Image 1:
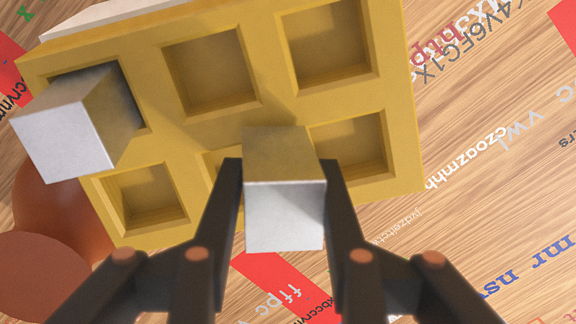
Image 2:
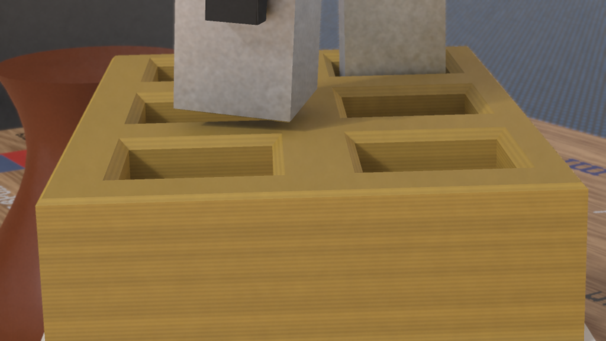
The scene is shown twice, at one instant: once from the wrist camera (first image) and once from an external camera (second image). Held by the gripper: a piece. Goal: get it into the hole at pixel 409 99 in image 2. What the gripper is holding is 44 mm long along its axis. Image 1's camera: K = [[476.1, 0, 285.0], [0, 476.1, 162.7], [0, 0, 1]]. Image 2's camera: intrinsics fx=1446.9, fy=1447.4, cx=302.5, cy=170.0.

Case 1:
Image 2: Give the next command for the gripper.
Tilt the piece's back end 4 degrees left and 5 degrees to the far side, pivoting on its tip. Turn it 15 degrees counterclockwise, as seen from its back end. Shift the piece 31.3 mm right and 14.9 mm to the far side. Then guide it straight in.
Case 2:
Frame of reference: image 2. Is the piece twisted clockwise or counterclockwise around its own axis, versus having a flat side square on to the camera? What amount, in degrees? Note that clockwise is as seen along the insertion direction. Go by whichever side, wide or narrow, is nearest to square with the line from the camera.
Clockwise, 15 degrees
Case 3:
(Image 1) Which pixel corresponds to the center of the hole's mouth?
(209, 76)
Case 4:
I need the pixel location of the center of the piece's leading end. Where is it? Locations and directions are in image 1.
(272, 154)
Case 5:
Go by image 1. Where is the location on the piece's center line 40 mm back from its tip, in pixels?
(283, 211)
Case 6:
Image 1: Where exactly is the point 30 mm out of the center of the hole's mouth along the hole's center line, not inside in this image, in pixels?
(196, 112)
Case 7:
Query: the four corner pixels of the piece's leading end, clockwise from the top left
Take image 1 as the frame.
(241, 126), (304, 125), (302, 181), (242, 183)
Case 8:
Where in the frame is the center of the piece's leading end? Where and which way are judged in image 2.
(247, 99)
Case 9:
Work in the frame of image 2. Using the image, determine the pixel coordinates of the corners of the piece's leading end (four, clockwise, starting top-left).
(173, 109), (208, 78), (317, 90), (290, 123)
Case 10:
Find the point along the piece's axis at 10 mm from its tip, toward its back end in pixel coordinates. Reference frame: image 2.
(249, 48)
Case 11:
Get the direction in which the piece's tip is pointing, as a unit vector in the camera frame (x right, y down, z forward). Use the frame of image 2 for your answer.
[-0.04, 0.94, 0.34]
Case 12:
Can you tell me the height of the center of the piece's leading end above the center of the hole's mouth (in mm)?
3.8 mm
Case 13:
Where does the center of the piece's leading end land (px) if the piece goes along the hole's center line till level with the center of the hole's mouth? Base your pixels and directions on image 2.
(248, 119)
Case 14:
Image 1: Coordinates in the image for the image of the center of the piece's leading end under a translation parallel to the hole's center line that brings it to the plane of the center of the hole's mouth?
(272, 150)
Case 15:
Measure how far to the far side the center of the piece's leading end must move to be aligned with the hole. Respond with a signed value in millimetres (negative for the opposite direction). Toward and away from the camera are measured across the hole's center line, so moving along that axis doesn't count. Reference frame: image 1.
-23.7
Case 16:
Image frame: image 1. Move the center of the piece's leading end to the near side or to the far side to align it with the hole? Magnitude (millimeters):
Near side, 23.7 mm
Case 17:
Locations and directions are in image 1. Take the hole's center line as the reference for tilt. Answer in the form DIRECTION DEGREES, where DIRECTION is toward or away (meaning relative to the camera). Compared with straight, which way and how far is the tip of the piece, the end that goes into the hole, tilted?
away 5
